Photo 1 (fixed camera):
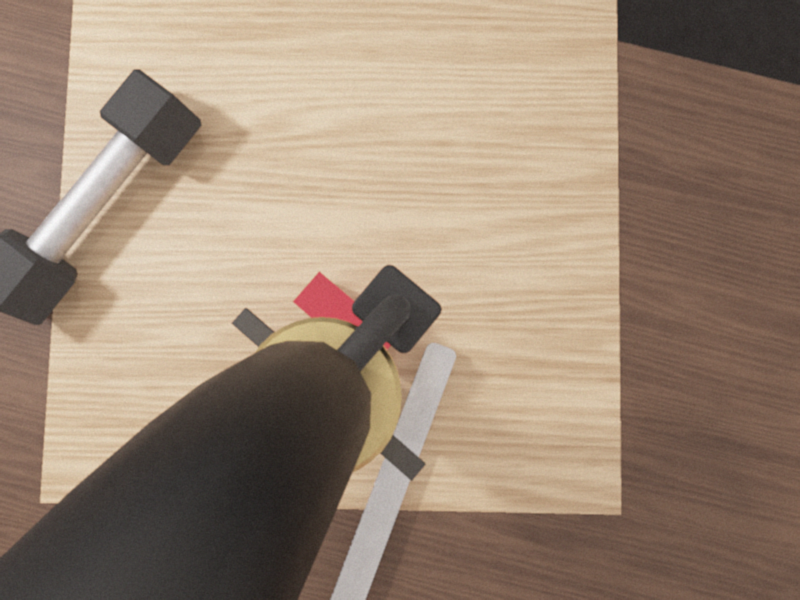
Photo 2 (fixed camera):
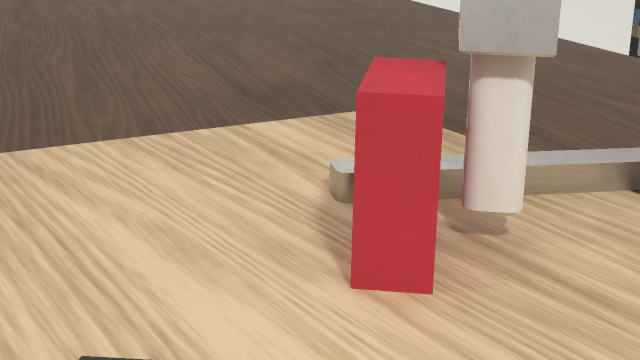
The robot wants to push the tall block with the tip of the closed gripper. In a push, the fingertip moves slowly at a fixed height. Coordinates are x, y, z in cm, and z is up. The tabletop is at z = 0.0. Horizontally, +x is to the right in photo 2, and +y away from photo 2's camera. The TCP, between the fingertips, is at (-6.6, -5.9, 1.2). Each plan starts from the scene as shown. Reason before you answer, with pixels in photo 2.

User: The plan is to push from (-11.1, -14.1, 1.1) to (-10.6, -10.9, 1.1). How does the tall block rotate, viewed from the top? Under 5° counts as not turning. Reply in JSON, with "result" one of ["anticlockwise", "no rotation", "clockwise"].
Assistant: Center of mass: (401, 167)
Path: (385, 298) to (393, 255)
The line of the push goes through the center of mass.
That leaves almost no lever to turn it.
Answer: {"result": "no rotation"}

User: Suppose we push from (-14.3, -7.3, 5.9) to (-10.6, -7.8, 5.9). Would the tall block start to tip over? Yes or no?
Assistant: Center of mass: (401, 167)
Path: (282, 82) to (392, 87)
The push is 5.9 cm up, and the edge of the base is 1.3 cm past the center of mass.
Tipping takes table friction over about 0.2, and most tables have more.
Answer: Yes
